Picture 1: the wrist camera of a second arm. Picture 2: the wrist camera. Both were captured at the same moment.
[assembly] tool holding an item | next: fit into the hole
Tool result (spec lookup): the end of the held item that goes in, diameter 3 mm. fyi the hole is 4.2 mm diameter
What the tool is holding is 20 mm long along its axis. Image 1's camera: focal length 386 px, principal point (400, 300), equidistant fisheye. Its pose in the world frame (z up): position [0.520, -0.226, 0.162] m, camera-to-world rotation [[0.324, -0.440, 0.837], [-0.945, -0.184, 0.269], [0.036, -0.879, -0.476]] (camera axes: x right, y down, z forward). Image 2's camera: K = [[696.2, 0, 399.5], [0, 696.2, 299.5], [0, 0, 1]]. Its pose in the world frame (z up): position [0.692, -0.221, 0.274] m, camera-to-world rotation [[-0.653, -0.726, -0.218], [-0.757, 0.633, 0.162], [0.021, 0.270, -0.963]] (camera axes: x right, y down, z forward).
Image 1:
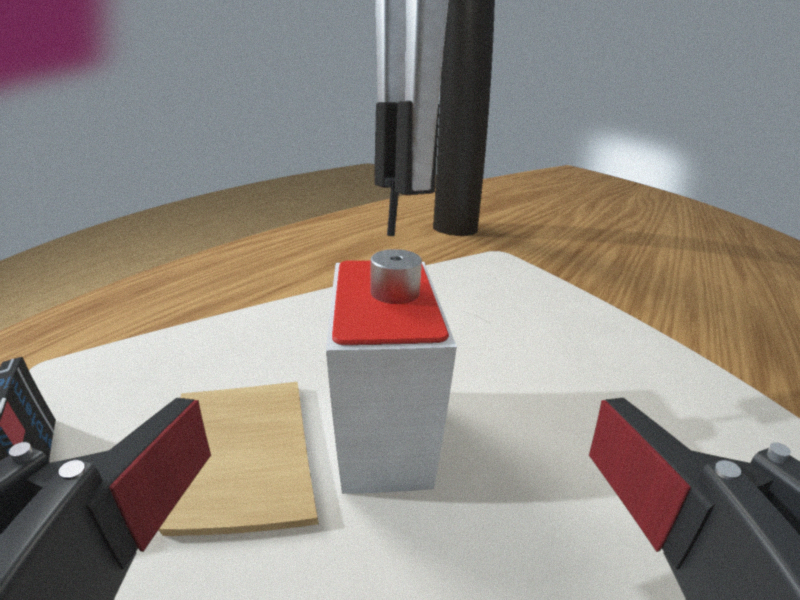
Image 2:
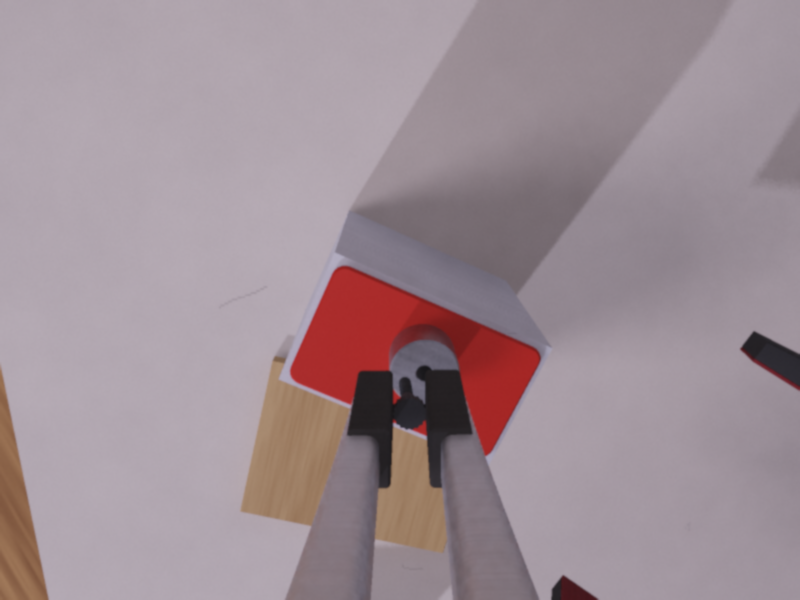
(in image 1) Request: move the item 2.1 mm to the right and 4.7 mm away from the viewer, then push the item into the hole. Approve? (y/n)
No. That move goes the wrong way. Swing the item's back end 3 degrees to the left, pivoting on its tip. Shift the item 2.1 mm to the right and 4.7 mm toward the viewer. Then push it straight in.
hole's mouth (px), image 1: (396, 258)
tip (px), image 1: (390, 235)
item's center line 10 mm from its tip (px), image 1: (393, 207)
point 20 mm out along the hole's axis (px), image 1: (398, 201)
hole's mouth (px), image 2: (424, 373)
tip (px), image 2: (404, 382)
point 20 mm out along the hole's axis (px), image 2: (429, 407)
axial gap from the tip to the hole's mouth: 6.6 mm
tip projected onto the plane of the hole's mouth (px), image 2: (404, 372)
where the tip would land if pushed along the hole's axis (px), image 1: (390, 252)
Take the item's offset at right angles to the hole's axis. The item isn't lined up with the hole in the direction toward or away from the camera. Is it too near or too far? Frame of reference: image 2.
Too near
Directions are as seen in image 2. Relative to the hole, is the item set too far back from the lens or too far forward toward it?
Too far forward toward the lens, 1.0 mm.
